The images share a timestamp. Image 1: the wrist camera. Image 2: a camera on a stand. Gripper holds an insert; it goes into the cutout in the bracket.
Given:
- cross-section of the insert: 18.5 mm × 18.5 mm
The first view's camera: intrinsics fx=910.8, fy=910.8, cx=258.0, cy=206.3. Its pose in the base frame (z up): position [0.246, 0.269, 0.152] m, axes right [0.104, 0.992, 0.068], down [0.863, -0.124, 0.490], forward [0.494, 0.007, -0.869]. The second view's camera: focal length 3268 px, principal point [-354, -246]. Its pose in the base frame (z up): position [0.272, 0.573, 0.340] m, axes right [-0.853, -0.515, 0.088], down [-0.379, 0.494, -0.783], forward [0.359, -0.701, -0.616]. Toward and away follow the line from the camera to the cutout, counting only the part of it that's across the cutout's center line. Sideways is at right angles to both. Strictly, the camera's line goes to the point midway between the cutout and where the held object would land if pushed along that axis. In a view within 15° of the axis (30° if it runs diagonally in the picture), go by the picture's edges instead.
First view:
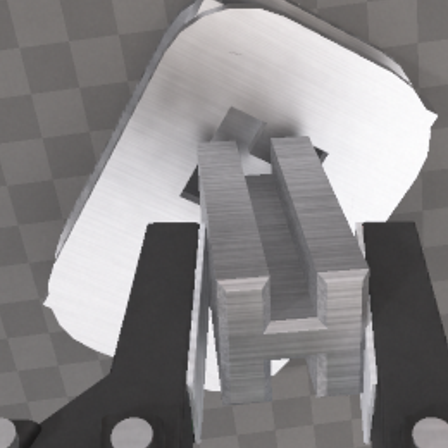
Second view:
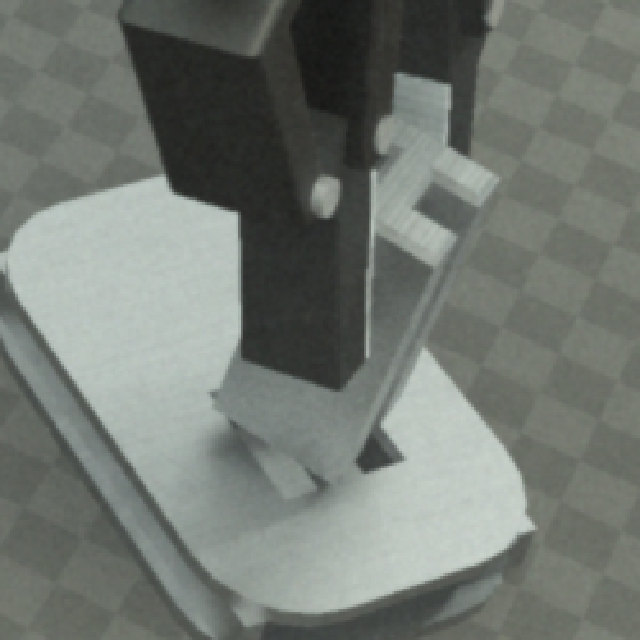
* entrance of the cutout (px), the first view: [253, 174]
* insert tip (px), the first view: [253, 188]
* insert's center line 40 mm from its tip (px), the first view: [286, 312]
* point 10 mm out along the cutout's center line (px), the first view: [257, 203]
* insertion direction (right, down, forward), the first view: [-0.07, -0.49, 0.87]
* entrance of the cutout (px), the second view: [306, 426]
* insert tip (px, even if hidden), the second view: [304, 407]
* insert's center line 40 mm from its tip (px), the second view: [386, 214]
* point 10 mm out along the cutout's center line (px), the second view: [323, 375]
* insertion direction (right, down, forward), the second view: [-0.09, 0.78, 0.62]
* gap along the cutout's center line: 3 mm
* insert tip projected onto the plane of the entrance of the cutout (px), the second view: [300, 421]
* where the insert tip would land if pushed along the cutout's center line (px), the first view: [252, 180]
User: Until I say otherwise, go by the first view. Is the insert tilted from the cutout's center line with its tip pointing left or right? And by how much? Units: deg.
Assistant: left, 3 degrees
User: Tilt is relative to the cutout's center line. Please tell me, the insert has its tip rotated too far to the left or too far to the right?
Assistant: Too far to the left.
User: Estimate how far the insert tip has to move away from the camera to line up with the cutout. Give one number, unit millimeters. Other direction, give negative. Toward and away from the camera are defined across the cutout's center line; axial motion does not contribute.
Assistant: -1
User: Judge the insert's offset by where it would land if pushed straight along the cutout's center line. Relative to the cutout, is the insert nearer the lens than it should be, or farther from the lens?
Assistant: Farther
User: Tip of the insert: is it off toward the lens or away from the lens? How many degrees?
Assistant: Away from the lens, 4°
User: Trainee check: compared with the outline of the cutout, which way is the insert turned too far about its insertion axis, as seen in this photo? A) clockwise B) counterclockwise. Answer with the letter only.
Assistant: B
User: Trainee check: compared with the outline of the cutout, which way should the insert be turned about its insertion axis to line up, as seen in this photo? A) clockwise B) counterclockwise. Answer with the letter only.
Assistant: A
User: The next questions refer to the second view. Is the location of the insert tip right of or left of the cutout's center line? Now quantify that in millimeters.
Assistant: left, 1 mm
